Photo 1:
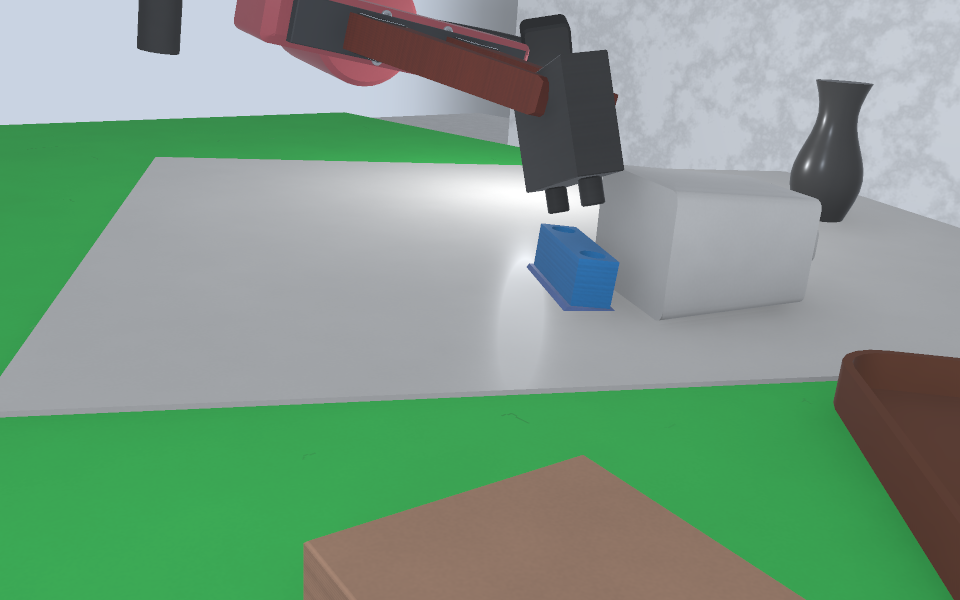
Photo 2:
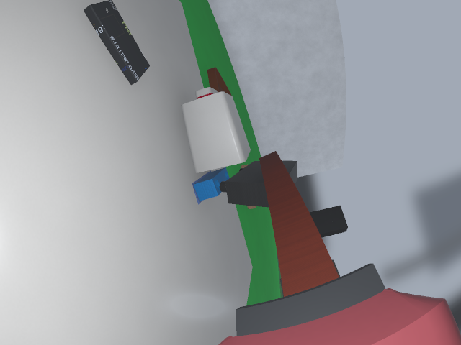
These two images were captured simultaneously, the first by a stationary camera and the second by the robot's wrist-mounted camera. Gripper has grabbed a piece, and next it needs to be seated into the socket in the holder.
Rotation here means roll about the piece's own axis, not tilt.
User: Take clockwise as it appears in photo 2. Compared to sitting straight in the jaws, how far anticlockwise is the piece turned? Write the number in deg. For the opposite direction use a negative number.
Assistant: -22
